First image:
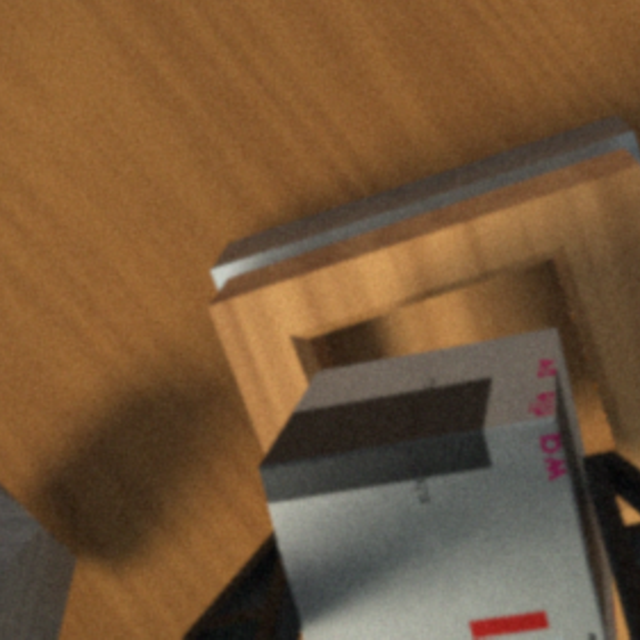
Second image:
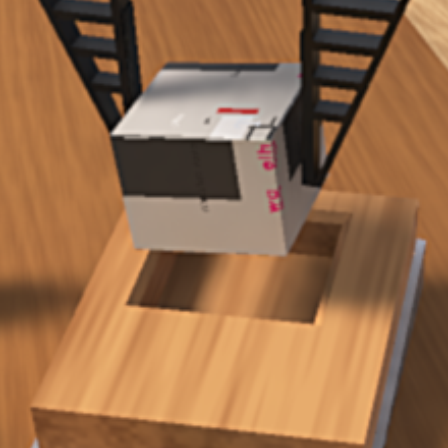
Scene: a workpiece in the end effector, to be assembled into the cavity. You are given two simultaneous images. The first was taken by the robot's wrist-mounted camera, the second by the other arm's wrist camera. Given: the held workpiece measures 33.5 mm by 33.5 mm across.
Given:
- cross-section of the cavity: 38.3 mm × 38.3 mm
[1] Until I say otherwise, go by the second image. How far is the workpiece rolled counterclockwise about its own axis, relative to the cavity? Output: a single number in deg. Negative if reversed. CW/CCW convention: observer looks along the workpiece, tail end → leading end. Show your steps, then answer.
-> Across its leading end, its midline runs from (161, 209) to (308, 215)
Matched to the cavity, that would run from (159, 213) to (310, 211)
So it's rolled about 5° clockwise
Final answer: -5
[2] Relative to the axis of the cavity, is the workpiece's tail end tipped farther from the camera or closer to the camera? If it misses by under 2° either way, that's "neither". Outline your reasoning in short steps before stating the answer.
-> If it were straight, the workpiece would be seen about 57° from end-on
It's seen about 62° from end-on
Its tail end leans 62 - 57 = 5° farther from the camera, so its leading end points closer to the camera
Final answer: farther
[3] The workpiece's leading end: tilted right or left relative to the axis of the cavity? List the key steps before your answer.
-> Leading end at (233, 212)
20 mm back along its center line: (219, 125)
If it were straight, that would be at (229, 127)
The difference has a component of 9.3 px left
At about 4.89 px/mm, that's 9.3 / 4.89 = 1.9 mm
Its tail end leans asin(1.9 / 20) = 5° that way, so its leading end points right
Final answer: right
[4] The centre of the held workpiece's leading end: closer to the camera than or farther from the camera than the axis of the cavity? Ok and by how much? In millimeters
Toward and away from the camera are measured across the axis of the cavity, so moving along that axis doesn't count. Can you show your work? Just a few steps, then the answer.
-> The second image: leading end at (233, 212), cavity at (243, 257)
The first image: leading end at (463, 464), cavity at (471, 420)
Let g be the gap along the axis, d the offset away from the second image's camera, and s the offset to the right in the second image
s ≈ -1.5 mm
In the second image it looks 9.5 mm out along the axis: 0.82 g + 0.57 d = 9.5
In the first image it looks 5.6 mm out along the axis: 0.46 g - 0.77 d - 0.43 s = 5.6
Solving: g = 11.3 mm, d = 0.3 mm
Final answer: farther, 0.3 mm
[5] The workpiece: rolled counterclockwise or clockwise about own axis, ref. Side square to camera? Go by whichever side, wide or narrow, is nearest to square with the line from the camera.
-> clockwise
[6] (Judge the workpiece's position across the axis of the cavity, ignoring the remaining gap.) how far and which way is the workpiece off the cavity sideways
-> 1.5 mm left
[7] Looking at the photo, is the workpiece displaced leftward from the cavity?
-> Yes
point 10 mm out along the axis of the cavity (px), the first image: (473, 455)
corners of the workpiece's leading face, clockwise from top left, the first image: (318, 370), (556, 326), (610, 559), (375, 593)
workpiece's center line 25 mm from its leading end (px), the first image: (439, 582)
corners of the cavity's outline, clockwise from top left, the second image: (179, 201), (342, 216), (313, 318), (136, 300)
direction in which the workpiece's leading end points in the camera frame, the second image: [0.11, 0.73, 0.68]
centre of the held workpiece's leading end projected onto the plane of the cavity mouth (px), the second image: (236, 256)
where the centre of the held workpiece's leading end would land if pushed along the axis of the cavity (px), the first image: (462, 423)
